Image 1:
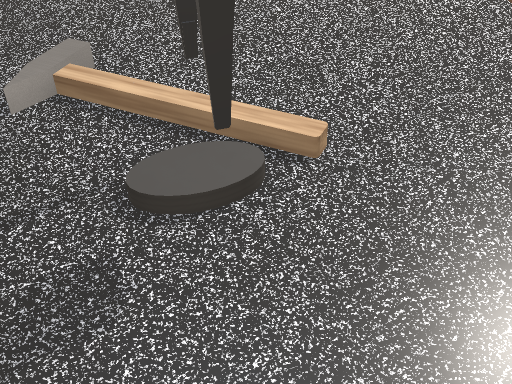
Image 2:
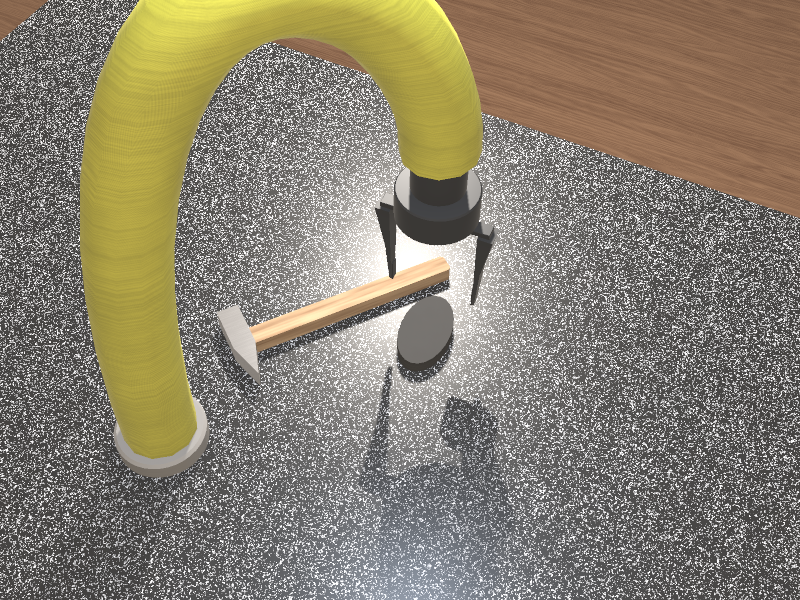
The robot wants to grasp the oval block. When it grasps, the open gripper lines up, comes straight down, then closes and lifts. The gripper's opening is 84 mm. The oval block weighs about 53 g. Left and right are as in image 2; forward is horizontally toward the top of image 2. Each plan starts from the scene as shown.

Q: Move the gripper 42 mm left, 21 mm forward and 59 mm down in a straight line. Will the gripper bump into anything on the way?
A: Yes

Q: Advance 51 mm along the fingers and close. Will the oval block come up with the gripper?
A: No

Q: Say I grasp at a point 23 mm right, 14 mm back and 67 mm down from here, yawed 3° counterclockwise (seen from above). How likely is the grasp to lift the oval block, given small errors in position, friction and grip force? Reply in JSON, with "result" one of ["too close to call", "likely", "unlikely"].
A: {"result": "unlikely"}

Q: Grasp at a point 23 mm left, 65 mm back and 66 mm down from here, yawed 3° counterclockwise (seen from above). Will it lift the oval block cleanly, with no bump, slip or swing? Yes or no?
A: No

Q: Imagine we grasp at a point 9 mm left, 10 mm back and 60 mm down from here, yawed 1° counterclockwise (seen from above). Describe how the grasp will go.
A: It's held firmly, and lifts cleanly.

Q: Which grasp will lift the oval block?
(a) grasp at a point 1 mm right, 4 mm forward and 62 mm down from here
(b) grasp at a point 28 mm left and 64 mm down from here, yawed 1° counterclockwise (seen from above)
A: (a)
